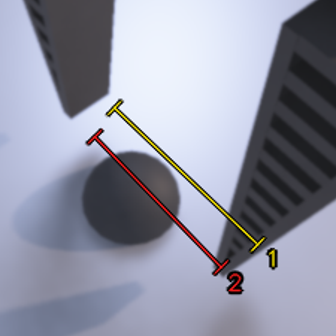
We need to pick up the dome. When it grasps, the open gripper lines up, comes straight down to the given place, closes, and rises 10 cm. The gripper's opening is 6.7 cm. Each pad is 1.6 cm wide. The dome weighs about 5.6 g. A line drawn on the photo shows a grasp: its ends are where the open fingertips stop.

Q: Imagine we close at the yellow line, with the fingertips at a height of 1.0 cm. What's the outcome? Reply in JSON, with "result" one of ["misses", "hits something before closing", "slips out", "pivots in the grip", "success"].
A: {"result": "slips out"}
